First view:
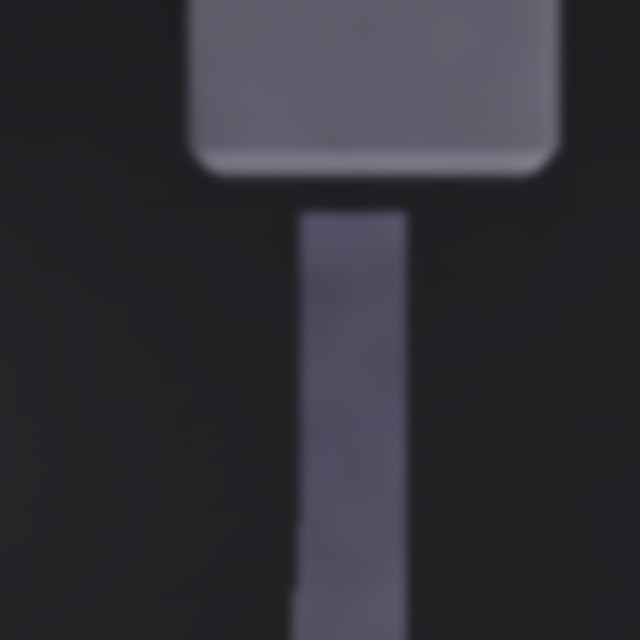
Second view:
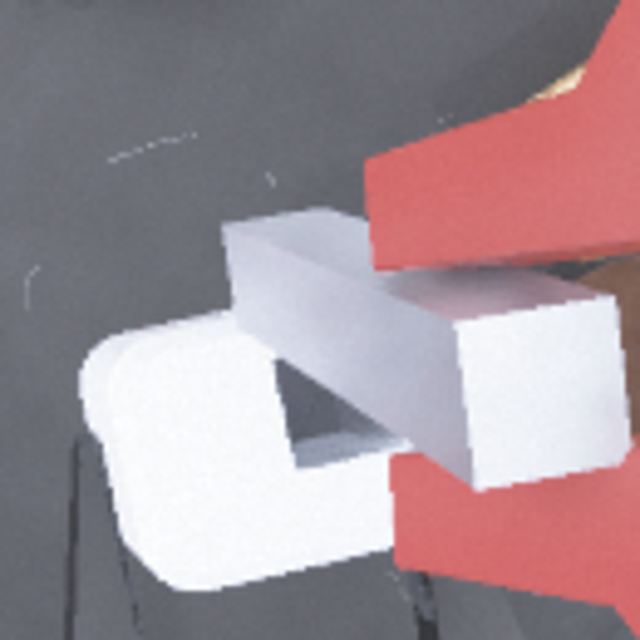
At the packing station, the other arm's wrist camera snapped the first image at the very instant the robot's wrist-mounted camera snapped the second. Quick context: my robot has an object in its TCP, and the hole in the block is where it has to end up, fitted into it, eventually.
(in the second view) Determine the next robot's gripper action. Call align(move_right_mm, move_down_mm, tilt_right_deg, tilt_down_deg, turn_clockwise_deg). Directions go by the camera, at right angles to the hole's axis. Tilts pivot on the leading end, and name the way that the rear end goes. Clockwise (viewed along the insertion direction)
align(7.2, 13.2, -2, -7, -3)
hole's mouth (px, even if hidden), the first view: (307, 158)
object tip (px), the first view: (351, 214)
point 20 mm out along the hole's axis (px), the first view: (306, 374)
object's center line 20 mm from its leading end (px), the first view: (350, 418)
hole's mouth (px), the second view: (338, 402)
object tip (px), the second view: (280, 267)
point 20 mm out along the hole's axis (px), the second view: (380, 409)
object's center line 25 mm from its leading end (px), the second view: (336, 293)
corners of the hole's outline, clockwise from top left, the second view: (271, 359), (381, 334), (405, 446), (296, 471)
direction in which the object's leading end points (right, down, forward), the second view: [0.02, -0.19, 0.98]
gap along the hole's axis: 7 mm
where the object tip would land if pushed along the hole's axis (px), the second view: (269, 269)
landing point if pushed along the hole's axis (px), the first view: (351, 145)
